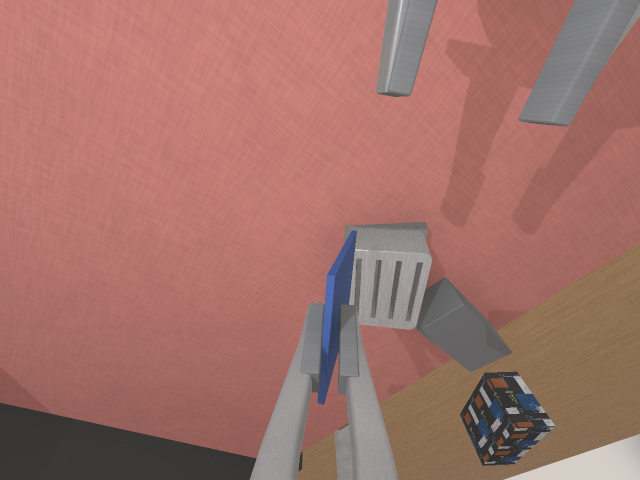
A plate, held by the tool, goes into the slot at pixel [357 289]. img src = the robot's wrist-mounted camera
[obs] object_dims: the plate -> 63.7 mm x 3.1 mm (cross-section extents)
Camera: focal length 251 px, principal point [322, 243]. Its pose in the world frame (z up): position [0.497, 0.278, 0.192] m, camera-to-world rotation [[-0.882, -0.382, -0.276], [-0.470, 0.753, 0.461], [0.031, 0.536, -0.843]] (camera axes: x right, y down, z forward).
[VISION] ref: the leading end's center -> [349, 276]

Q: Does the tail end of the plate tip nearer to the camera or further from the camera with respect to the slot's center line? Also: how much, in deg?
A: 15° nearer
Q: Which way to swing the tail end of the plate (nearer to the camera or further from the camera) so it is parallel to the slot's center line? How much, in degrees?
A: 15° further
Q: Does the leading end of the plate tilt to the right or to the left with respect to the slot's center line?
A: right
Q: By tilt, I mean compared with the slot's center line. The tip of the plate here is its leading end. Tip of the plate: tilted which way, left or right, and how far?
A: 5° to the right
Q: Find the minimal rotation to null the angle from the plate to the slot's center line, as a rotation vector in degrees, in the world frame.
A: [-10, -12, 3]
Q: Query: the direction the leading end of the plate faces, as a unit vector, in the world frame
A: [-0.36, 0.09, -0.93]
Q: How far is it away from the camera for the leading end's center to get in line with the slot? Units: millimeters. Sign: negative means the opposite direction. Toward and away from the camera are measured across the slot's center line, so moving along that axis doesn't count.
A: 38.6
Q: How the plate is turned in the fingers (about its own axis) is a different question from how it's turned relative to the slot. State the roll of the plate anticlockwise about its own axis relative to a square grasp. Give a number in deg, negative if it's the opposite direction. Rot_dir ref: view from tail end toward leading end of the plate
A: -2
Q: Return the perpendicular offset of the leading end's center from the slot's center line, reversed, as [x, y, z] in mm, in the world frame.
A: [-24.1, 30.9, 1.0]
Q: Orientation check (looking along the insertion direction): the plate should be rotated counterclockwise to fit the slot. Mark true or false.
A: True
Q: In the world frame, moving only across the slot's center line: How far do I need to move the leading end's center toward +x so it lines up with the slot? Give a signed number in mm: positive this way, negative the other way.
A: -24.1
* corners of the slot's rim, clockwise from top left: [356, 258], [361, 259], [358, 316], [354, 316]
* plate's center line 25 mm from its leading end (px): [343, 294]
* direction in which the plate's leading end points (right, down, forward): [0.25, -0.29, 0.92]
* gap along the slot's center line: 29.7 mm
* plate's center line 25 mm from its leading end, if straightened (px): [346, 304]
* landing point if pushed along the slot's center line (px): [352, 251]
